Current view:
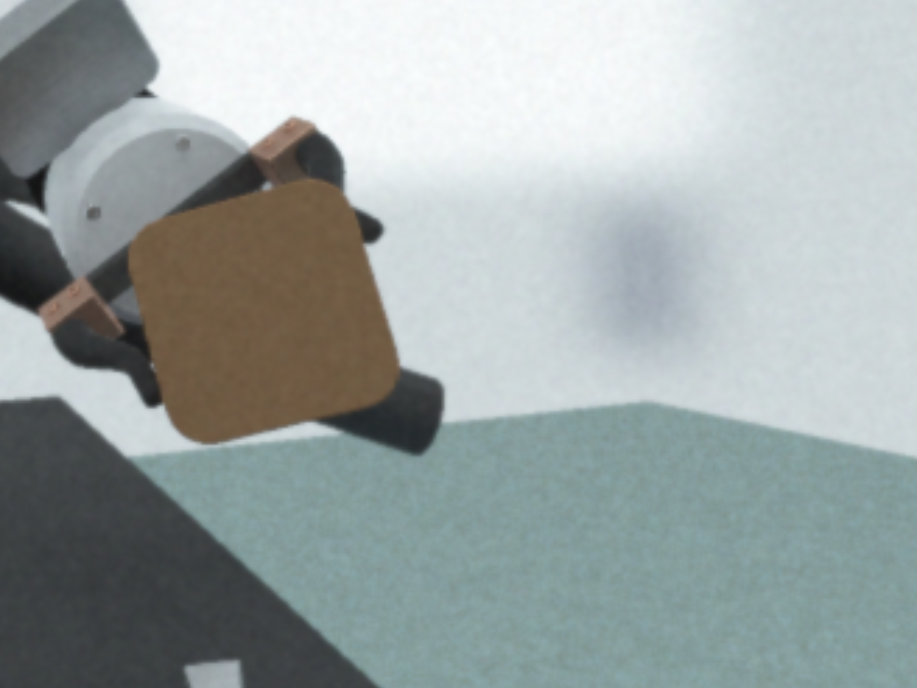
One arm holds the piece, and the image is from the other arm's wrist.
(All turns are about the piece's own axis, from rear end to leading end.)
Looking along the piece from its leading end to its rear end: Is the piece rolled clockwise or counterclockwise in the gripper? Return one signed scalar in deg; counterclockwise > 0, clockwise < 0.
-23
